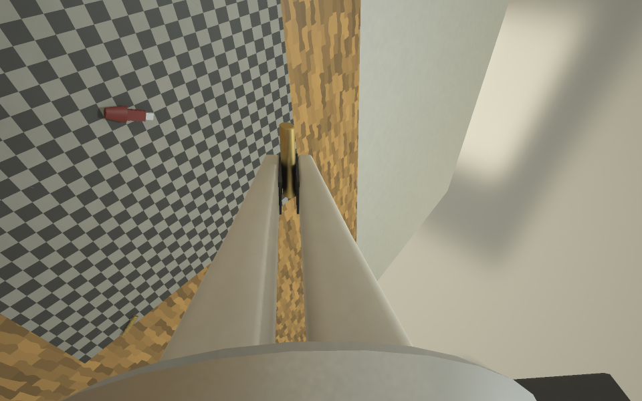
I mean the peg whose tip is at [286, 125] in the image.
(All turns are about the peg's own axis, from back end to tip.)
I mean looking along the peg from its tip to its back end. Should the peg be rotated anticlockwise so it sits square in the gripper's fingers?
No
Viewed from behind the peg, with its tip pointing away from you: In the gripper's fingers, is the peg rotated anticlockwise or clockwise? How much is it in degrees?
21° clockwise
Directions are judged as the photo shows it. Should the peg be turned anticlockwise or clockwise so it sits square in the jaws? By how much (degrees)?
21° clockwise
